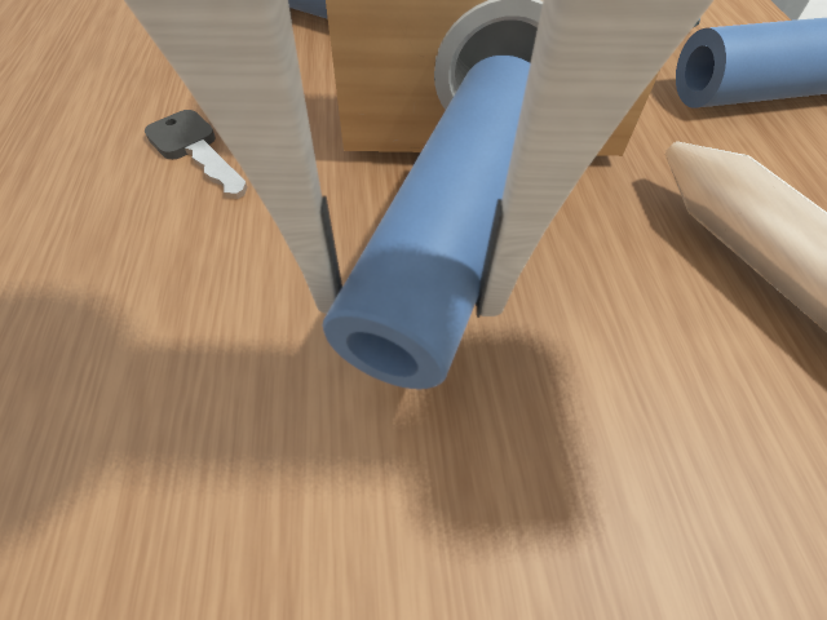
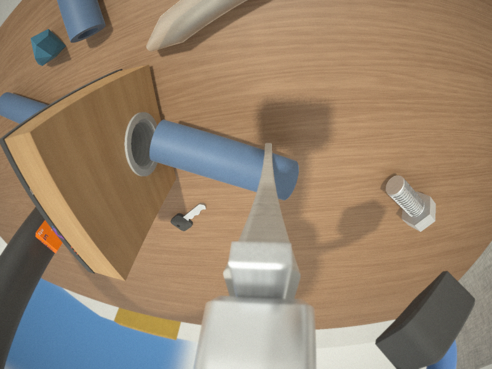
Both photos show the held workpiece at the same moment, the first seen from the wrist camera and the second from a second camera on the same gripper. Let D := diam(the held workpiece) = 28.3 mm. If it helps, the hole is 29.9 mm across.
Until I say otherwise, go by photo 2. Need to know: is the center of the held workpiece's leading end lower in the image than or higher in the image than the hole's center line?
Higher

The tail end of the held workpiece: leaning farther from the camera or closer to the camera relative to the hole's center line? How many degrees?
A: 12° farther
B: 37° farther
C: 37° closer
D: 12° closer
A

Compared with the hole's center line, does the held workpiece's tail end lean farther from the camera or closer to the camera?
Farther

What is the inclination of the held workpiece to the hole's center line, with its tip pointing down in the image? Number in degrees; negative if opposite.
-18

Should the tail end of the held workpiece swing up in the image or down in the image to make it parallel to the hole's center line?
Up

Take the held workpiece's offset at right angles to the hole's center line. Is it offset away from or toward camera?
Away

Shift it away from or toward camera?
Toward
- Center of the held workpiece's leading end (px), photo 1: (505, 101)
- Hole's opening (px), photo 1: (504, 73)
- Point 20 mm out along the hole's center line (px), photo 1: (510, 113)
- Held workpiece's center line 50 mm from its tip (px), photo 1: (450, 214)
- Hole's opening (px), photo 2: (145, 144)
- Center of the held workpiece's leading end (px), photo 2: (158, 140)
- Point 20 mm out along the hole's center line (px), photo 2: (172, 142)
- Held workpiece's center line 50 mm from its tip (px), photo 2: (229, 161)
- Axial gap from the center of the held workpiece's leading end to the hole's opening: 8.0 mm
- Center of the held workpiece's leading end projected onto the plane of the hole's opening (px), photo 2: (148, 140)
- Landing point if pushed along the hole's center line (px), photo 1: (502, 86)
